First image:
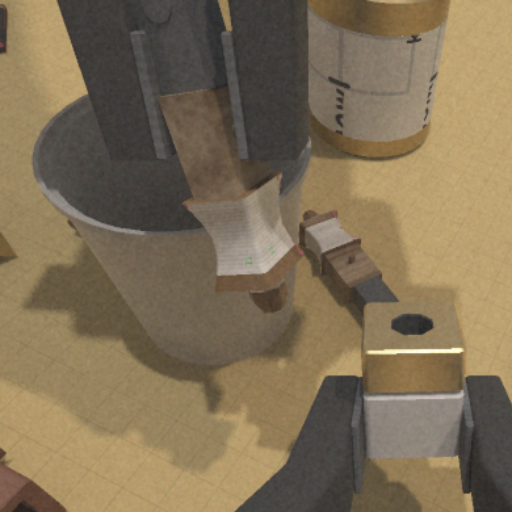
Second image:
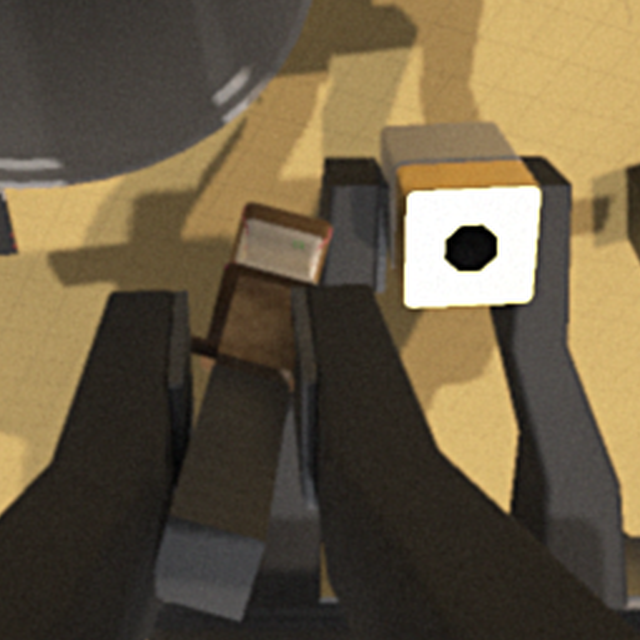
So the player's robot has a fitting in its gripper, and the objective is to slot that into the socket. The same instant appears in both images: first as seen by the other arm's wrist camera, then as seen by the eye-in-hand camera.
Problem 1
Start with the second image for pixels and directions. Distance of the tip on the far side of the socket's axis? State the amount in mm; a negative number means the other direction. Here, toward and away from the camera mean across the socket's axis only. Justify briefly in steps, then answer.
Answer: The second image: tip at (281, 235), socket at (471, 248)
The first image: tip at (273, 307), socket at (412, 324)
Let g be the gap along the axis, d the offset away from the second image's camera, and s the offset to the right in the second image
s ≈ -22.1 mm
In the second image it looks -10.7 mm out along the axis: 0.51 g + 0.85 d + 0.14 s = -10.7
In the first image it looks 2.7 mm out along the axis: 0.86 g - 0.48 d + 0.15 s = 2.7
Solving: g = 1.5 mm, d = -9.8 mm
Answer: -9.8
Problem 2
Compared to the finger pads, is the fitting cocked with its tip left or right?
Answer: right
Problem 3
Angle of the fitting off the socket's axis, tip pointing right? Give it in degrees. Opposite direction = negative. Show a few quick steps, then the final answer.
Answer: Tip at (281, 235)
50 mm back along its center line: (217, 517)
If it were straight, that would be at (314, 518)
The difference has a component of 92.5 px left
At about 12.25 px/mm, that's 92.5 / 12.25 = 7.6 mm
Its back end leans asin(7.6 / 50) = 9° that way, so its tip points right
Answer: +9
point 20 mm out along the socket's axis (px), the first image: (412, 210)
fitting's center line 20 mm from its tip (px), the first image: (237, 196)
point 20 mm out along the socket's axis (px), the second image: (511, 333)
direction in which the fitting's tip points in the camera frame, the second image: [0.15, -0.41, 0.90]
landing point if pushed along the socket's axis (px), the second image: (281, 229)
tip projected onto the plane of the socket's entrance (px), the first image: (274, 315)
